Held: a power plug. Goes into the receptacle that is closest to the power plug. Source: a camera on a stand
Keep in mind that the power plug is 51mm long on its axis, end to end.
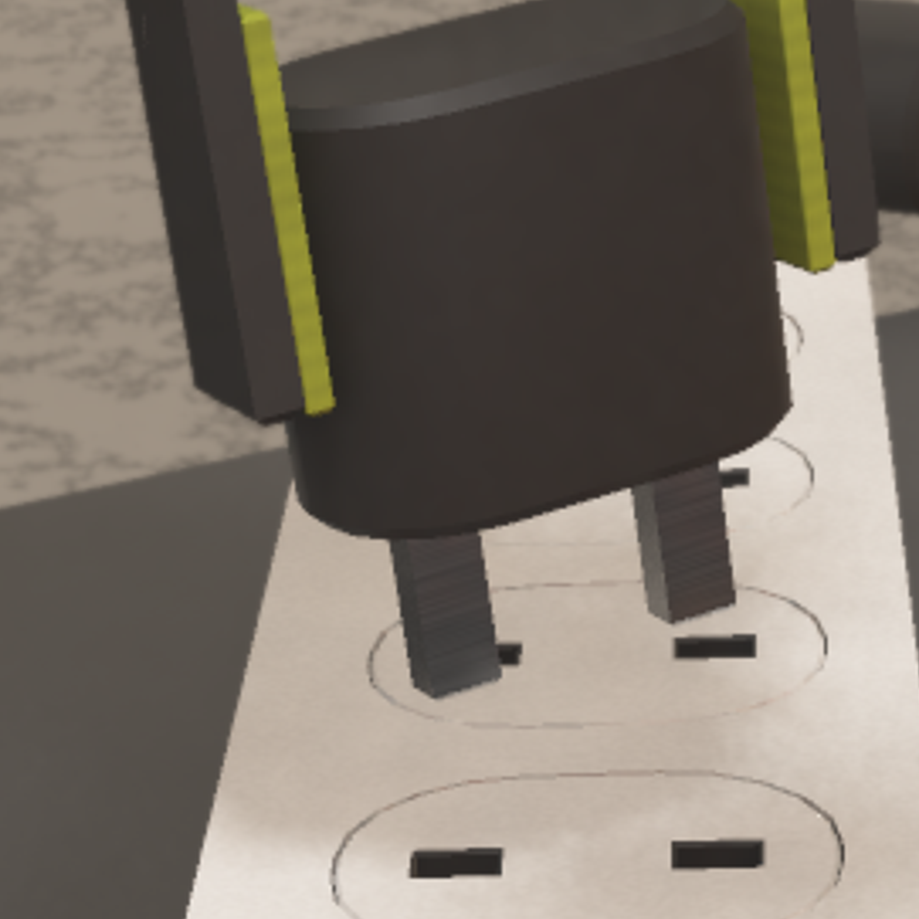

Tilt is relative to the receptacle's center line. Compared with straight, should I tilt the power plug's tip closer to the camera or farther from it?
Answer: Farther from the camera.
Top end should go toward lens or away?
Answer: toward
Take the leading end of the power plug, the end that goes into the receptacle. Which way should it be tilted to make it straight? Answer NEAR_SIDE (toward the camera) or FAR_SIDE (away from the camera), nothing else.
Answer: FAR_SIDE
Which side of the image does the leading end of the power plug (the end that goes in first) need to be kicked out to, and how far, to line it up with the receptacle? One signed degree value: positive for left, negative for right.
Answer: 5°
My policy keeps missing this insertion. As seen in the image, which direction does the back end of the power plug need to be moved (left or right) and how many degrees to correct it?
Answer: Right, 5 degrees
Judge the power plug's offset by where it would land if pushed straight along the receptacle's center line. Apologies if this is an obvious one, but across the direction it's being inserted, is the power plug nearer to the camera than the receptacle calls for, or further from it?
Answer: further
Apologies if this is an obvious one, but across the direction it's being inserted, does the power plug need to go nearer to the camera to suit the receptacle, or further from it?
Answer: nearer
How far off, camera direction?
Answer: 2 mm too far from the camera.
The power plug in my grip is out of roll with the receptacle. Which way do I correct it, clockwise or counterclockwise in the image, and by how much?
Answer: Clockwise, by 29°.
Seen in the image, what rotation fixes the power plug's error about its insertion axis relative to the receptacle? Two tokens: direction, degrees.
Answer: clockwise 29
